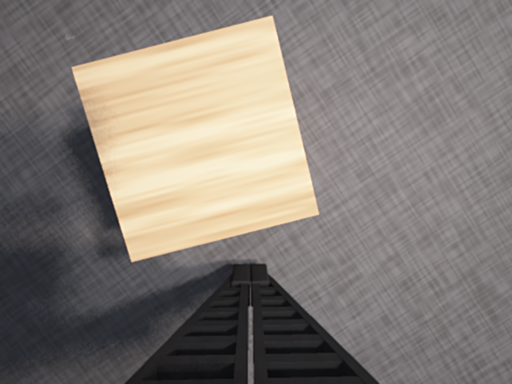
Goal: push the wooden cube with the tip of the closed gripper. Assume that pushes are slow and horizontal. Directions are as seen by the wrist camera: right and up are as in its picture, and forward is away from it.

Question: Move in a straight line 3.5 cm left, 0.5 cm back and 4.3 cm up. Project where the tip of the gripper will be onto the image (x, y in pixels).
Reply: (171, 181)

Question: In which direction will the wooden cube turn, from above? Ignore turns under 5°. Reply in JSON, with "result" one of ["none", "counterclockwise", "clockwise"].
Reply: {"result": "clockwise"}
